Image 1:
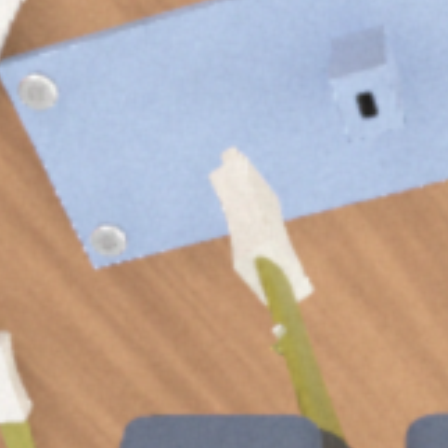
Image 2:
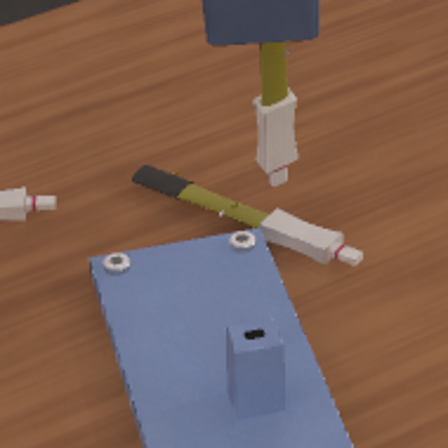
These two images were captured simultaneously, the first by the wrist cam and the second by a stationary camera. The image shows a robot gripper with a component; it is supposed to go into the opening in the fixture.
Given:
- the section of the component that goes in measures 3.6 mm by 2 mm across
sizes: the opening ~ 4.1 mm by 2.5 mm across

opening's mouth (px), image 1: (367, 105)
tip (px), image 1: (235, 160)
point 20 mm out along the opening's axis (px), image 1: (367, 170)
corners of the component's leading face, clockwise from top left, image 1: (219, 154), (233, 144), (250, 166), (236, 175)
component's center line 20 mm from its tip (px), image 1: (264, 249)
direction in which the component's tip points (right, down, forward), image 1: [-0.25, -0.44, 0.86]
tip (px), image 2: (278, 181)
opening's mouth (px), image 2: (254, 334)
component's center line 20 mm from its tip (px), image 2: (275, 116)
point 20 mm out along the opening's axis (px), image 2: (252, 254)
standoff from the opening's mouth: 27 mm
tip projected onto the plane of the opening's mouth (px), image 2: (280, 286)
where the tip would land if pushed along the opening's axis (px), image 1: (257, 73)

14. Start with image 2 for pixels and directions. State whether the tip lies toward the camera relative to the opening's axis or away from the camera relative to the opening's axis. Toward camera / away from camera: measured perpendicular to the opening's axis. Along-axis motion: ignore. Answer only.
away

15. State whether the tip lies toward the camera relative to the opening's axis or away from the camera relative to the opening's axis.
away

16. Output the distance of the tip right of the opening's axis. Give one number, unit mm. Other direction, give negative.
6

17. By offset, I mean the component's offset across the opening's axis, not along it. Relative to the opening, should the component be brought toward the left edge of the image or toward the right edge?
It should be brought toward the left edge.

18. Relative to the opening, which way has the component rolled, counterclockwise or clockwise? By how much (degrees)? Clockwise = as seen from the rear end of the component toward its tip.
Can't tell exactly from this view: somewhere between 7° counterclockwise and 36° counterclockwise. A closer look or another angle would help.

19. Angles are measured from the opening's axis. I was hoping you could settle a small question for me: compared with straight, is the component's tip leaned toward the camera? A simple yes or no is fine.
No

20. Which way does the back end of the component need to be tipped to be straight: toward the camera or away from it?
The back end needs to be tipped away from the camera.

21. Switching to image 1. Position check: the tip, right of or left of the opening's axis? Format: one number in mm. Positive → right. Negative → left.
-16

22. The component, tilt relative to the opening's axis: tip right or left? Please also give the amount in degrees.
15° left

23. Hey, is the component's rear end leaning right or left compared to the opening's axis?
right
